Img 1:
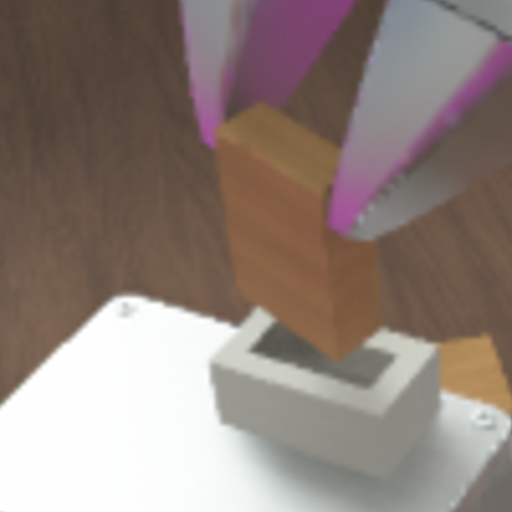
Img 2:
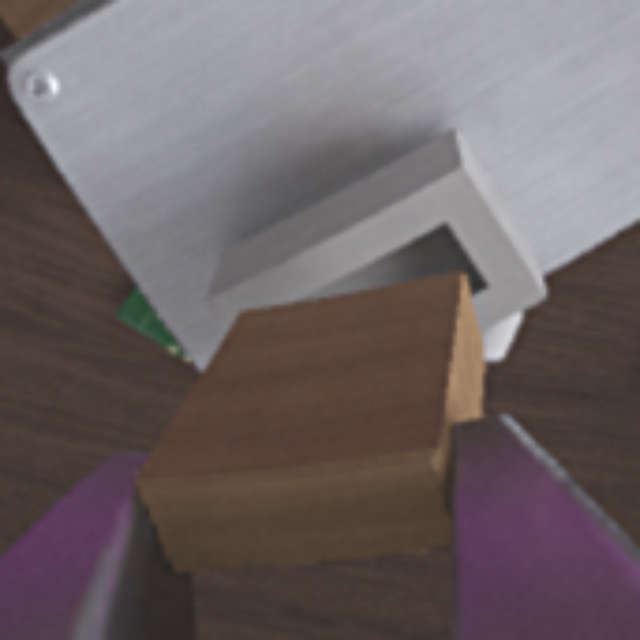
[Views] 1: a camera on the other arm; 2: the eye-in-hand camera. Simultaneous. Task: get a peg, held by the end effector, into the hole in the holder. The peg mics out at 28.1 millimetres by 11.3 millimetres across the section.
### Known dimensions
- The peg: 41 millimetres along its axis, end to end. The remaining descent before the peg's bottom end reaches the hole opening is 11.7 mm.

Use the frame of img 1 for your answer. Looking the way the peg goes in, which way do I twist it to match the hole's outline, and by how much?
Counterclockwise, 16°

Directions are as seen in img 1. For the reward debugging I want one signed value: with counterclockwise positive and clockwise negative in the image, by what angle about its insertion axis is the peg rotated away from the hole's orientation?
-16°

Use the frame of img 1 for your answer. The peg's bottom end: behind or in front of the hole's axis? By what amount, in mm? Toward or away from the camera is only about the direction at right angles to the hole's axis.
2 mm in front

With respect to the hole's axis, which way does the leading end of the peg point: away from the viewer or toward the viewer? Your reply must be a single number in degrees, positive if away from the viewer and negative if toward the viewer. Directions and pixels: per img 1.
7

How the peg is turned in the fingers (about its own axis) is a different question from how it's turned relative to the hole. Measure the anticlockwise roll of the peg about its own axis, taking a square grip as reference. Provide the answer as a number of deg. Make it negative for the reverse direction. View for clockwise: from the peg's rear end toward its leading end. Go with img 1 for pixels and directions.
1
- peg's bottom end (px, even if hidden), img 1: [308, 314]
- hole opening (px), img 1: [321, 353]
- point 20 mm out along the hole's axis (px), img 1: [312, 270]
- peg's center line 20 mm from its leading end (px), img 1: [299, 235]
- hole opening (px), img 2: [375, 304]
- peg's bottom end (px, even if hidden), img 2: [362, 329]
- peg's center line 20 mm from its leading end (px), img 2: [335, 409]
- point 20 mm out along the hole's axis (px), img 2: [373, 380]
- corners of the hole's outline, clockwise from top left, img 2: [261, 316], [446, 221], [490, 286], [307, 378]
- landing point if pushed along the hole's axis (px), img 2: [364, 288]
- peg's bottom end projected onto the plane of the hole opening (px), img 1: [314, 361]
